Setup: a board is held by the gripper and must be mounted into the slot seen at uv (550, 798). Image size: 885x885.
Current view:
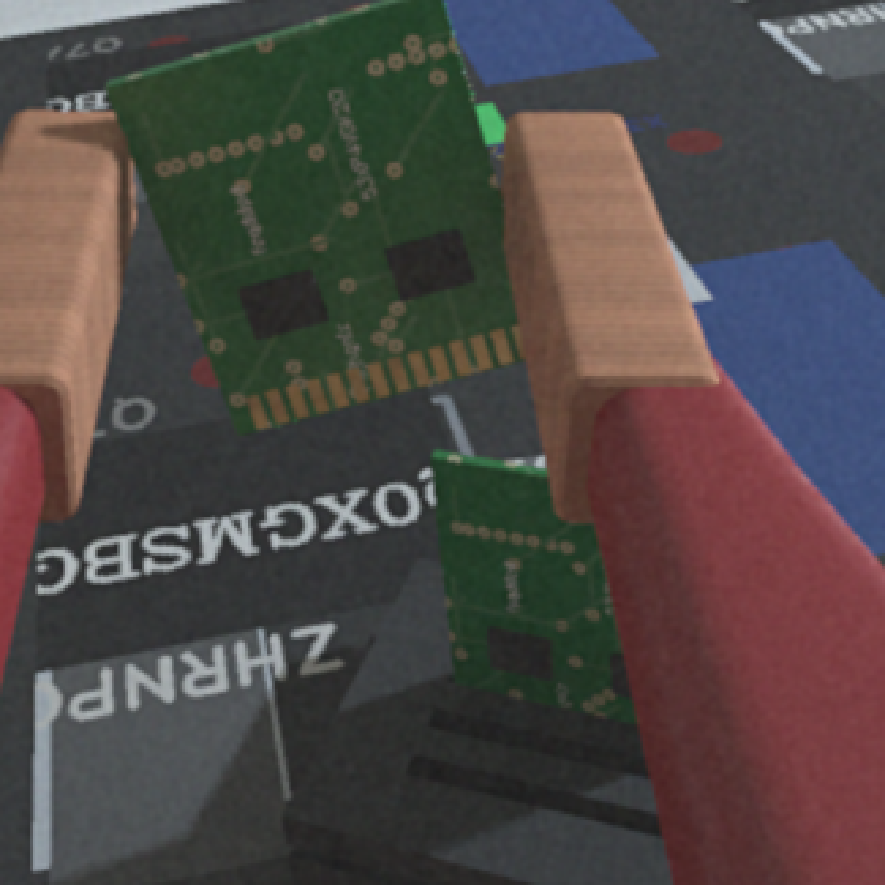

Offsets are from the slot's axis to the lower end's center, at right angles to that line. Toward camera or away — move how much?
3.1 mm toward the camera.

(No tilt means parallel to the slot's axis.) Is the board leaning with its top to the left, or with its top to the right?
Top to the left

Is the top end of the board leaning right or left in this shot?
Left.

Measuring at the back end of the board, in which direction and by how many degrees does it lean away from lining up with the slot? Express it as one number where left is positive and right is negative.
+10.6°

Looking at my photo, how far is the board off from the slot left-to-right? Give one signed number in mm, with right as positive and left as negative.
-11.5 mm

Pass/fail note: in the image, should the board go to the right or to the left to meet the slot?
To the right

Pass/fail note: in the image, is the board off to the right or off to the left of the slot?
Off to the left

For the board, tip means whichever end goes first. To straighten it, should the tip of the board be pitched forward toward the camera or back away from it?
The tip should be pitched back away from the camera.

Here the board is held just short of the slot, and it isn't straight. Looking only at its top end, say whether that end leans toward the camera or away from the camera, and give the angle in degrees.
Away from the camera, 3.0°

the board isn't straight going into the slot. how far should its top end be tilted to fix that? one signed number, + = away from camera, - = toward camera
-3.0°

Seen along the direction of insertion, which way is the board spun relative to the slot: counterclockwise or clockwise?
It's spun counterclockwise.

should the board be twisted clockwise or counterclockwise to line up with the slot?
clockwise
